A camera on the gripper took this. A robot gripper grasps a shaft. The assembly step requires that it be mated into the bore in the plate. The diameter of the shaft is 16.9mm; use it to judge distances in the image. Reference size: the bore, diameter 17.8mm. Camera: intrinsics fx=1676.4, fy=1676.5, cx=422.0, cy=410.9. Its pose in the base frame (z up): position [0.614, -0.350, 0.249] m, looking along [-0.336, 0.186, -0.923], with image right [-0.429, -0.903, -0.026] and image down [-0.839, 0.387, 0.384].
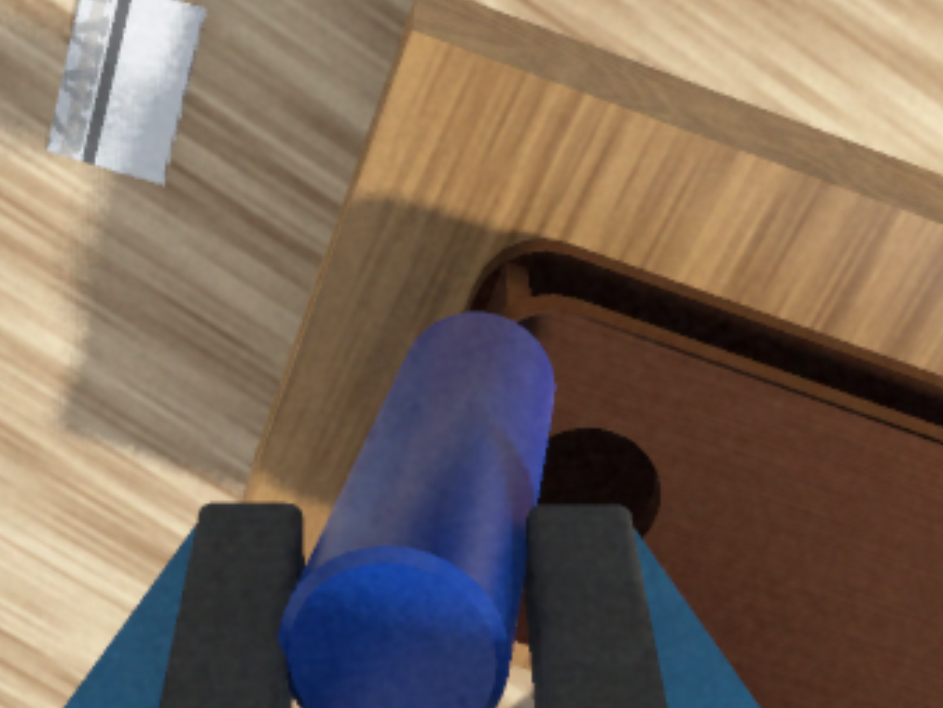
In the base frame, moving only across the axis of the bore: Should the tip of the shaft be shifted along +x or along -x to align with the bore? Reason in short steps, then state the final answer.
Move right ≈ 11.1 mm, along [-0.33, -0.94, 0.00]
Move farther from the camera ≈ 19.5 mm, along [-0.94, 0.33, 0.00]
x: 11.1 × -0.33 + 19.5 × -0.94 = -22.0 mm
Answer: -x
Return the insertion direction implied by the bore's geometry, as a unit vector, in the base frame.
[0.00, 0.00, -1.00]
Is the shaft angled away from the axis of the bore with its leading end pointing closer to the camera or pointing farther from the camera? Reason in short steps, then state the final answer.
Leading end at (477, 384)
50 mm back along its center line: (420, 566)
If it were straight, that would be at (480, 610)
The difference has a component of 46.7 px closer to the camera
At about 10.89 px/mm, that's 46.7 / 10.89 = 4.3 mm
Its back end leans asin(4.3 / 50) = 5° that way, so its leading end points farther from the camera
Answer: farther
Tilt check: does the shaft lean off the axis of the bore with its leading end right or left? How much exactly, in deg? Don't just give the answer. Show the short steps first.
Leading end at (477, 384)
50 mm back along its center line: (420, 566)
If it were straight, that would be at (480, 610)
The difference has a component of 54.9 px left
At about 12.28 px/mm, that's 54.9 / 12.28 = 4.5 mm
Its back end leans asin(4.5 / 50) = 5° that way, so its leading end points right
Answer: right, 5 degrees
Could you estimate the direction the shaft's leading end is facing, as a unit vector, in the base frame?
[-0.11, -0.06, -0.99]
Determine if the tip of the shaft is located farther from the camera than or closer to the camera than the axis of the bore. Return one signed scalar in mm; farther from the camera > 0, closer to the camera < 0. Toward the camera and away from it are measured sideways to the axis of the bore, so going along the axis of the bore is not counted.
-19.5
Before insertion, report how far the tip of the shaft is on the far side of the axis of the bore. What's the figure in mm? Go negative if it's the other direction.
-19.5
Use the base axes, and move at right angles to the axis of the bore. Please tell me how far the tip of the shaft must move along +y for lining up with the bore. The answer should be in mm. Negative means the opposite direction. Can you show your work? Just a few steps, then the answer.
Move right ≈ 11.1 mm, along [-0.33, -0.94, 0.00]
Move farther from the camera ≈ 19.5 mm, along [-0.94, 0.33, 0.00]
y: 11.1 × -0.94 + 19.5 × 0.33 = -4.0 mm
Answer: -4.0
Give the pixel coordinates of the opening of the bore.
(585, 496)
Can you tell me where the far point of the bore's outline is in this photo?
(590, 562)
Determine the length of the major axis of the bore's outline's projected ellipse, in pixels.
150 px
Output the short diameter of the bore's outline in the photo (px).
134 px
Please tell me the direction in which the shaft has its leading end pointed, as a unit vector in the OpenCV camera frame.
[0.12, -0.31, 0.94]
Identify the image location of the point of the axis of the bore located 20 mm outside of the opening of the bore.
(597, 576)
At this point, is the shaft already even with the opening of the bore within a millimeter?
no
